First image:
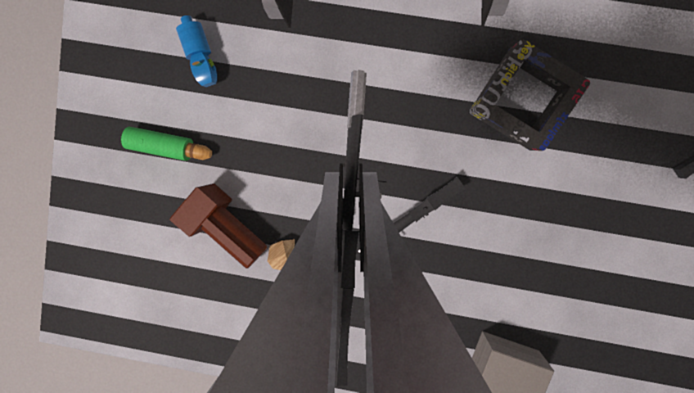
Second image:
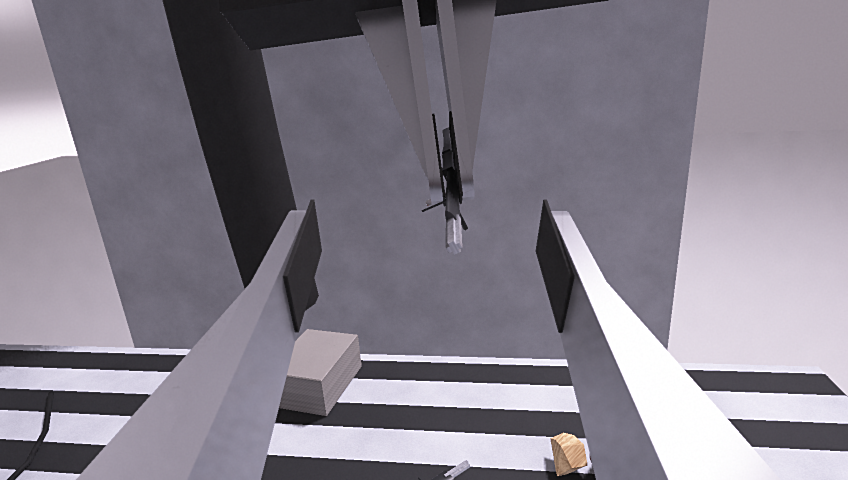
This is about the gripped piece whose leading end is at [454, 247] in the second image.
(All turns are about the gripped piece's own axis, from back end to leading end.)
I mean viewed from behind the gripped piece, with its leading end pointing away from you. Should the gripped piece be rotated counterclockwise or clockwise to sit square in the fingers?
Counterclockwise
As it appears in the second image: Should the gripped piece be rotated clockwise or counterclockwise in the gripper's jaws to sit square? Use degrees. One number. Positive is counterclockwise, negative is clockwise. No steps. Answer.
-19
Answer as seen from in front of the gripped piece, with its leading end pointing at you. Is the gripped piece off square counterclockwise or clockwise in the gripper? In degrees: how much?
19° counterclockwise
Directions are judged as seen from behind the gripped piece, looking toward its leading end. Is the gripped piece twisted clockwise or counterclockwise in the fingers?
Clockwise
